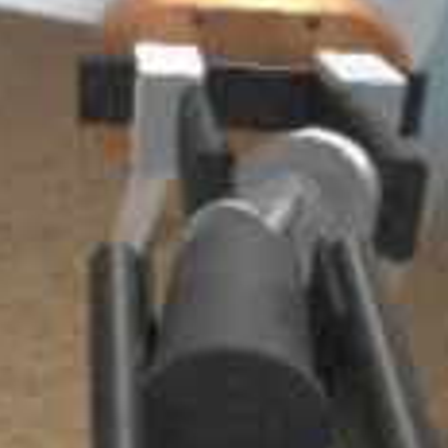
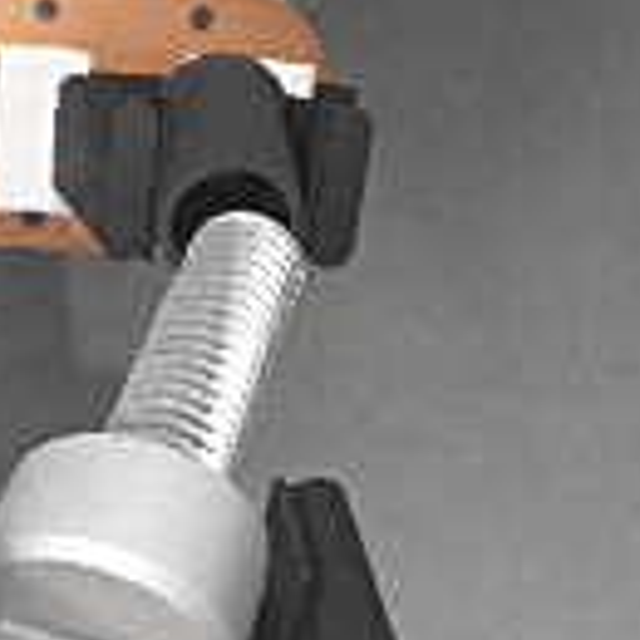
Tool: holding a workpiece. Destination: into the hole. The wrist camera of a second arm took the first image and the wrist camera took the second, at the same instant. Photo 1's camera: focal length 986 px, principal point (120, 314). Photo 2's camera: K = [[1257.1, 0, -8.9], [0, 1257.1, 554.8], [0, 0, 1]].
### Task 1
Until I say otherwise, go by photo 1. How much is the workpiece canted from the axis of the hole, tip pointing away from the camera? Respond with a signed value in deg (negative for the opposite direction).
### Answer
-13
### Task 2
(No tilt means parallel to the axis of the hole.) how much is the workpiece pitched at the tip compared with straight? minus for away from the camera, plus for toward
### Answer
+13°
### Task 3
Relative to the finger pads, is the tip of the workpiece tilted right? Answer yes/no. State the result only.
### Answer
No
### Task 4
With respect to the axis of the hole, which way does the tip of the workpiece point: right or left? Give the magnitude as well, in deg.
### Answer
15° left
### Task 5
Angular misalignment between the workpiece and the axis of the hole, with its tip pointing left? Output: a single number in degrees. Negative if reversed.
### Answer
15
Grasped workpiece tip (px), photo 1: (227, 251)
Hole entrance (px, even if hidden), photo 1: (236, 285)
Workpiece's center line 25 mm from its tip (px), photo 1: (266, 228)
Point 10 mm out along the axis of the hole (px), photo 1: (238, 257)
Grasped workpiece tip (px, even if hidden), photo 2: (247, 259)
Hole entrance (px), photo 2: (229, 227)
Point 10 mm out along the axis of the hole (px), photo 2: (232, 260)
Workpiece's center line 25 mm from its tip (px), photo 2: (196, 384)
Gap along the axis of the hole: 11 mm
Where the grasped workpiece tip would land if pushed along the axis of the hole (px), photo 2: (242, 224)
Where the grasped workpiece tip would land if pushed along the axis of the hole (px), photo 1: (225, 281)
